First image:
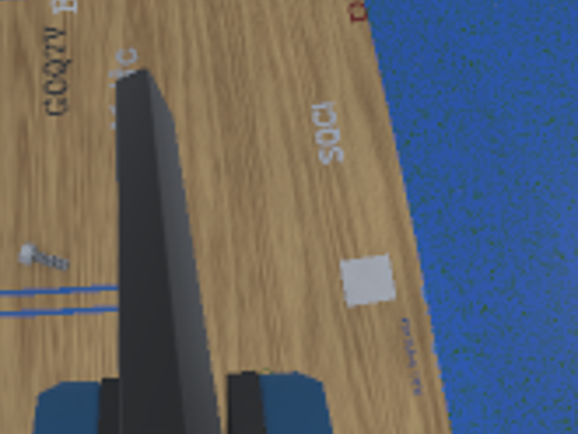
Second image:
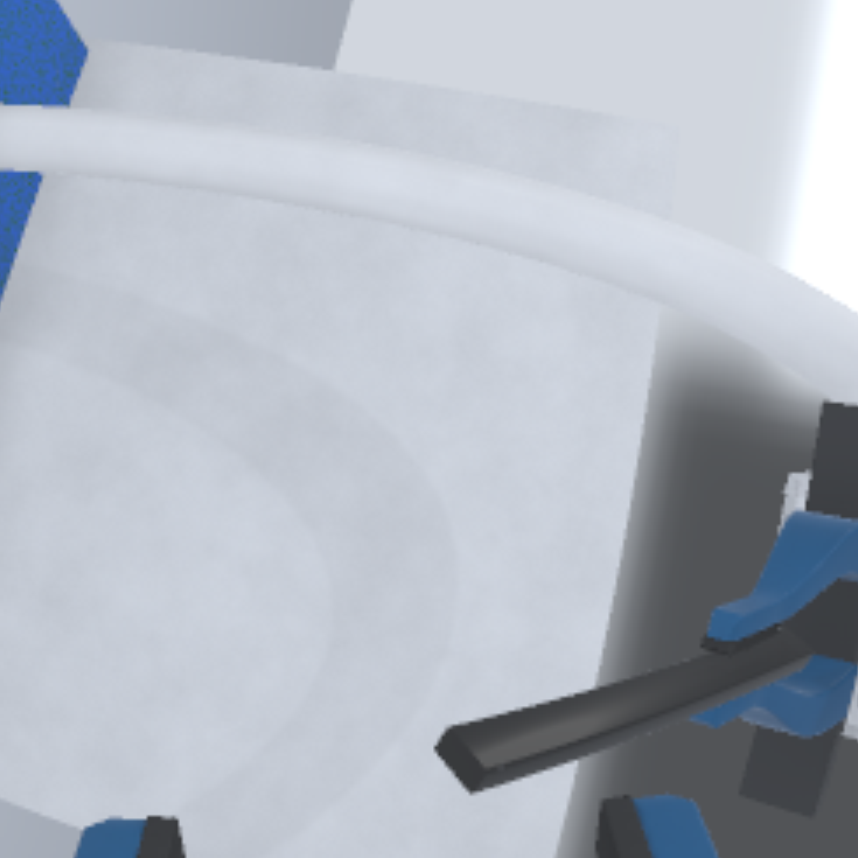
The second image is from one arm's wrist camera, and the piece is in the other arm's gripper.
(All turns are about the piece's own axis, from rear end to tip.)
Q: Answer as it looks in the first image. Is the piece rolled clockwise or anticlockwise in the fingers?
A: anticlockwise
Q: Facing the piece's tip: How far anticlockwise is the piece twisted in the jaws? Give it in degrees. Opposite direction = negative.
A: -23.0
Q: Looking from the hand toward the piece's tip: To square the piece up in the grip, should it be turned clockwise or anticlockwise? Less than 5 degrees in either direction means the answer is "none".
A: clockwise
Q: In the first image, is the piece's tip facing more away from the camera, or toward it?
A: away
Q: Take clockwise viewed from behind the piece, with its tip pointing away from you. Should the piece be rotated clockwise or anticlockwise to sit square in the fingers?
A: clockwise
